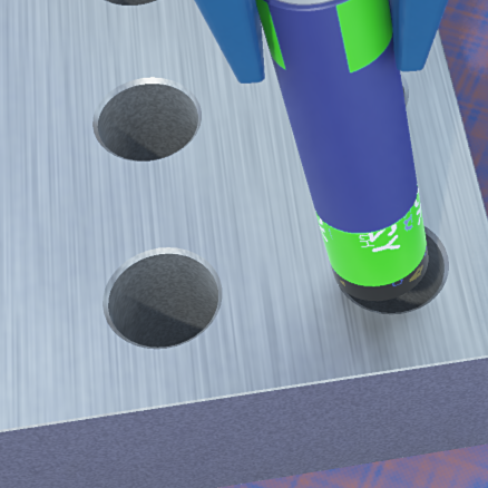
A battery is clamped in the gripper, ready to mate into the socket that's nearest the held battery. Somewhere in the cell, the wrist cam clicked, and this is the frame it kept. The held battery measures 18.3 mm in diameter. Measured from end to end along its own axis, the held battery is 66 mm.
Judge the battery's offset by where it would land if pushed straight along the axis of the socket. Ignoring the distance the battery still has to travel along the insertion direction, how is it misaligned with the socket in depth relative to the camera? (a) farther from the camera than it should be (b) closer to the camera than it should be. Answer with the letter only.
b
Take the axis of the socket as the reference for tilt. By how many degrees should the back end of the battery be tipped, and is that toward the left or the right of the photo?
7°, toward the right.
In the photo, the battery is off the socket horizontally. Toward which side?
The left side
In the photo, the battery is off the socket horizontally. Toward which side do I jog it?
The right side
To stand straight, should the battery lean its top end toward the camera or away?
toward
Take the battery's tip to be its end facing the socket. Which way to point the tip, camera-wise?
Away from the camera.
